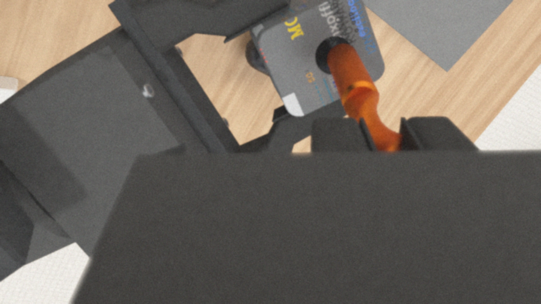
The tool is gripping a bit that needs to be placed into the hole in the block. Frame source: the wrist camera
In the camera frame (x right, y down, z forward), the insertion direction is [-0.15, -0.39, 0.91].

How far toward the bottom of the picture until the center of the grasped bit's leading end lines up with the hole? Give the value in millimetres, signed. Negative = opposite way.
-1
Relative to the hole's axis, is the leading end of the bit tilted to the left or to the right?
right
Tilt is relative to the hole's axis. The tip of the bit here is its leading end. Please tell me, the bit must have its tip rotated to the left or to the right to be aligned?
To the left.
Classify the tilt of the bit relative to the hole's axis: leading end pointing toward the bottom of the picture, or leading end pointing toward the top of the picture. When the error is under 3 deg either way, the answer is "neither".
up
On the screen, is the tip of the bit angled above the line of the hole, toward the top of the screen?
Yes
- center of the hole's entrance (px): (334, 55)
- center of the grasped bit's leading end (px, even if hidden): (341, 57)
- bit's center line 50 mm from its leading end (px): (373, 126)
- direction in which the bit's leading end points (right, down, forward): [-0.01, -0.47, 0.88]
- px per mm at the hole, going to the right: 3.1
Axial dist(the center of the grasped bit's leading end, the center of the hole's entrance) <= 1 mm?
yes
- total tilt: 9.2 deg
